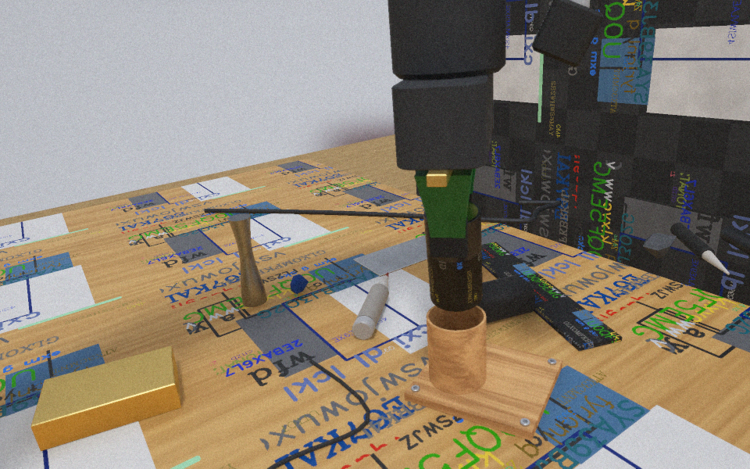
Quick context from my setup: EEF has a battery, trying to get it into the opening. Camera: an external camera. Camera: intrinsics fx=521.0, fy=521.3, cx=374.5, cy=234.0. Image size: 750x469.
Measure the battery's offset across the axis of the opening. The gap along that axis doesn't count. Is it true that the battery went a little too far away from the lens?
Yes
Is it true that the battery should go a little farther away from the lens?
No
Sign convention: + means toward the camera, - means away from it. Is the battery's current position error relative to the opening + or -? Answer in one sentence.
The error is -.
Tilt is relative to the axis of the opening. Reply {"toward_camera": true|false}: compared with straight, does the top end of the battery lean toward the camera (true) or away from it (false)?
{"toward_camera": true}
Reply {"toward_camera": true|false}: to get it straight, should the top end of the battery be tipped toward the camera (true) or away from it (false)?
{"toward_camera": false}
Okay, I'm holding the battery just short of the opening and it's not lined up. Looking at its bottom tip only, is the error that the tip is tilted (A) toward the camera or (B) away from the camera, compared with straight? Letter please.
B
